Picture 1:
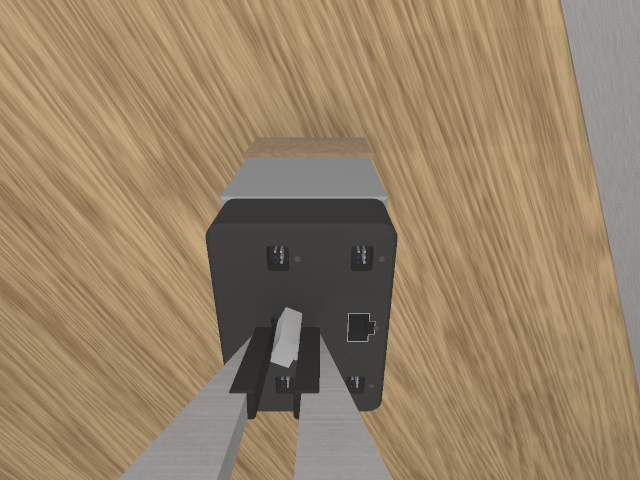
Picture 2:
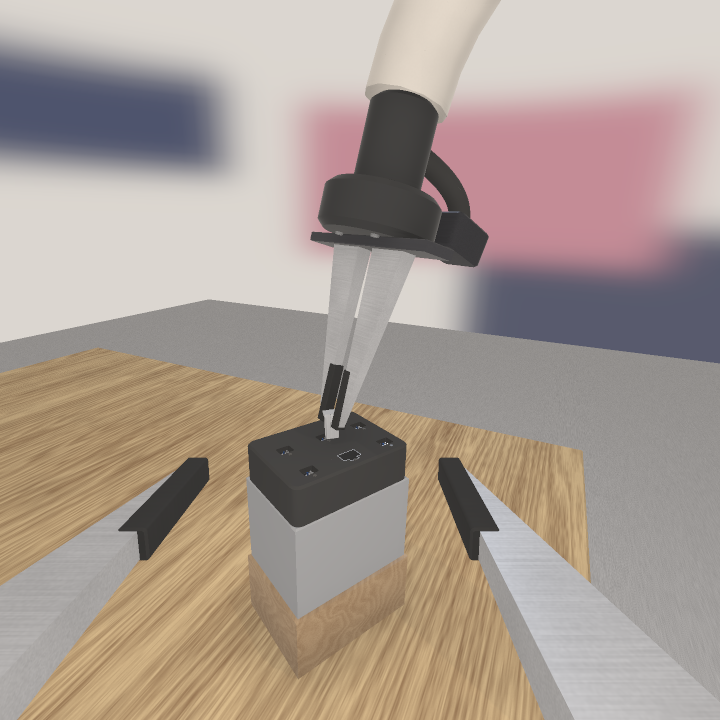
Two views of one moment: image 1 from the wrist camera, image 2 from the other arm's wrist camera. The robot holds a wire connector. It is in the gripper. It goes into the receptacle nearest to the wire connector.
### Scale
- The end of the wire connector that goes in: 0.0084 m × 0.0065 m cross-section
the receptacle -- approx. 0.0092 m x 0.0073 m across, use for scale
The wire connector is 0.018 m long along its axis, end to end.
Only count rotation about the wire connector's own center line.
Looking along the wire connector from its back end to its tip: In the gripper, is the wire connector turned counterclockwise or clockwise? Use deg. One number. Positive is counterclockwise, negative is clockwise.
-25
